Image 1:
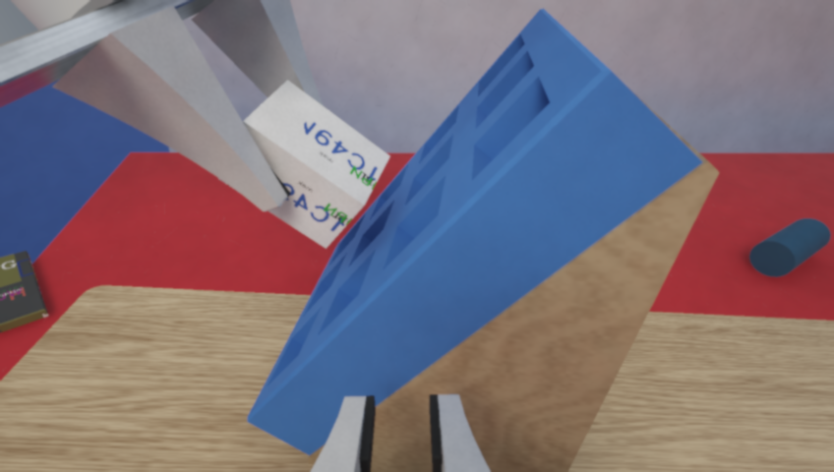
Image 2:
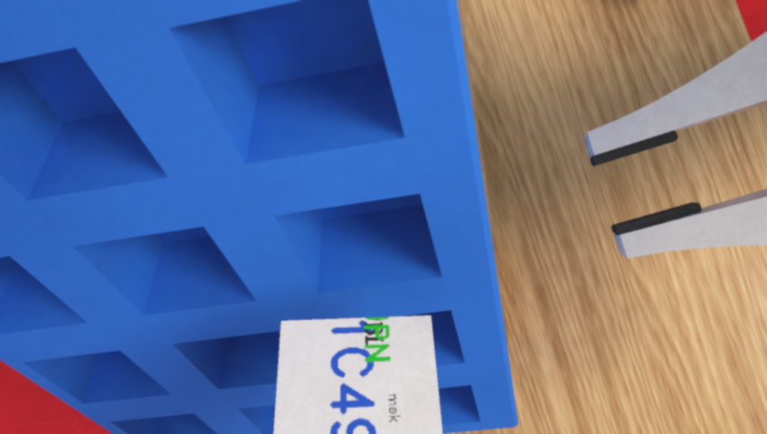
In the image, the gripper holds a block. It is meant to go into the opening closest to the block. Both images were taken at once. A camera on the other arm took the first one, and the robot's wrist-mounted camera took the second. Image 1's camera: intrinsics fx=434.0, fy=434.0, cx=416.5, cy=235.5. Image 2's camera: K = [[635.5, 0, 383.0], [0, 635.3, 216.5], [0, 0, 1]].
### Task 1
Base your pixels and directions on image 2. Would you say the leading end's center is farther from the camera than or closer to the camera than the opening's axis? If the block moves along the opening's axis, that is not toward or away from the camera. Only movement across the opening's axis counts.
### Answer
Farther

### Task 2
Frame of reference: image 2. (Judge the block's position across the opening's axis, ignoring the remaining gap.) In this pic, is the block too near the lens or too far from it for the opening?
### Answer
Too far

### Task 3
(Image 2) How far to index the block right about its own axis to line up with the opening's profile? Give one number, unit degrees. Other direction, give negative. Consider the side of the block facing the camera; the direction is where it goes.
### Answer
-12

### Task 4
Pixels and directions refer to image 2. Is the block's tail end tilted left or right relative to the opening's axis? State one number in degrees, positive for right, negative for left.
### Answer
2

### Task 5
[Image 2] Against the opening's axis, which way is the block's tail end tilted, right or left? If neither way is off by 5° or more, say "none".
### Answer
none
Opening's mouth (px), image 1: (415, 221)
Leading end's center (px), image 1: (358, 202)
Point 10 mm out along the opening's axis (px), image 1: (393, 204)
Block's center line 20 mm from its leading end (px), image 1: (312, 170)
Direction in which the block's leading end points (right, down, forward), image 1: [0.79, 0.55, 0.26]
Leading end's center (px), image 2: (358, 352)
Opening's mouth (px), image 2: (363, 248)
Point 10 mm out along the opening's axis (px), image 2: (363, 285)
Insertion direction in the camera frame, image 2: [-0.01, -0.78, 0.63]
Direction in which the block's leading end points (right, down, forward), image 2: [-0.04, -0.78, 0.62]
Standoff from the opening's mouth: 20.1 mm
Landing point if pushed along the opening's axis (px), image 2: (359, 274)
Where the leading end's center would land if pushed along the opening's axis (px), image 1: (400, 233)

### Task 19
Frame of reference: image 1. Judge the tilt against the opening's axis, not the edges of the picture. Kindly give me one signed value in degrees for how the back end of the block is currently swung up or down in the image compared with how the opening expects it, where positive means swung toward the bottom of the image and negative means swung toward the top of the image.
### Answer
+2°

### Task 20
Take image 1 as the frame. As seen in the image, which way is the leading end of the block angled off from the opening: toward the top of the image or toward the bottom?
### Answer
top
